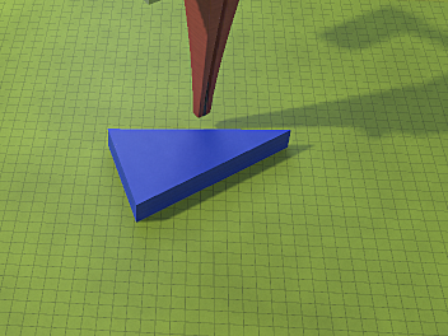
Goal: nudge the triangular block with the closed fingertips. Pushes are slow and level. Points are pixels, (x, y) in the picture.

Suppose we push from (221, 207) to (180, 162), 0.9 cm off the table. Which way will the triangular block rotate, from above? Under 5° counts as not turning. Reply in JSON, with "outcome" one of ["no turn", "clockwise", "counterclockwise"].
{"outcome": "no turn"}
